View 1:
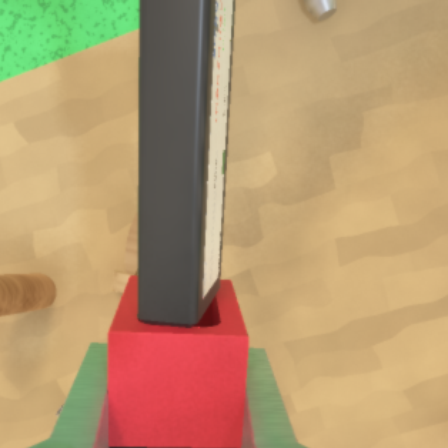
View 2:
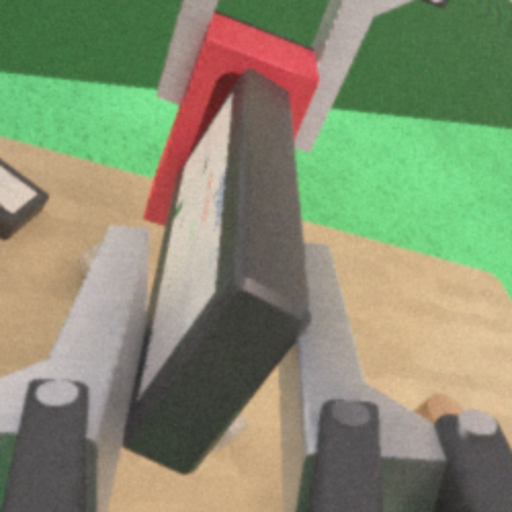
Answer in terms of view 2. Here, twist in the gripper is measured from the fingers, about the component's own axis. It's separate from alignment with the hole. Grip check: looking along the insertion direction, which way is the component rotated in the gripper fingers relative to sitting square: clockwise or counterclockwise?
Clockwise
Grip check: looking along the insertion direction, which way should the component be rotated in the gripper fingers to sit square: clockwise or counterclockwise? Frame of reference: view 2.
Counterclockwise
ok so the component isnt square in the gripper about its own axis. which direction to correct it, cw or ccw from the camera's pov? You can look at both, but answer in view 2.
ccw
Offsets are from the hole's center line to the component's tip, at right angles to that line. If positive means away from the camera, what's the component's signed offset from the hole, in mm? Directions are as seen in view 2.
-4.5 mm
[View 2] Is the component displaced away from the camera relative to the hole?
No
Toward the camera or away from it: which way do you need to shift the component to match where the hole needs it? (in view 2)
Away
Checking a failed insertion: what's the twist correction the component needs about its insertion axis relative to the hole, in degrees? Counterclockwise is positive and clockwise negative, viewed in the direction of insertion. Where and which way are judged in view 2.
12°
